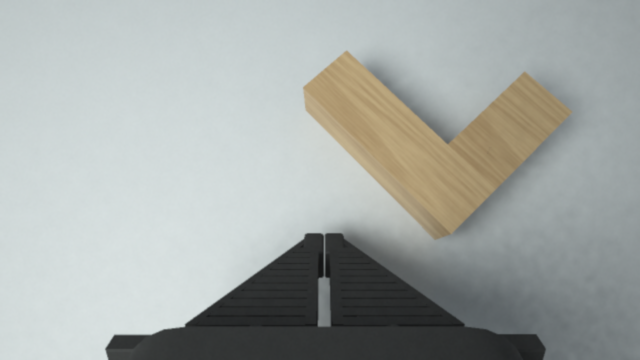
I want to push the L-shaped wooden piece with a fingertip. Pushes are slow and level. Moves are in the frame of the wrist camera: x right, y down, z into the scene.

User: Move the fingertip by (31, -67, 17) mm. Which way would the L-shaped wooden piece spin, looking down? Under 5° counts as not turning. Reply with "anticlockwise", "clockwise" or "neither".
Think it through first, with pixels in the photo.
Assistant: The push goes from (324, 245) to (392, 89).
In the photo, it goes mostly up.
The center of mass is at (430, 143).
The push's line passes left of the center of mass.
Pushing up, left of the center of mass, turns it clockwise.
Answer: clockwise
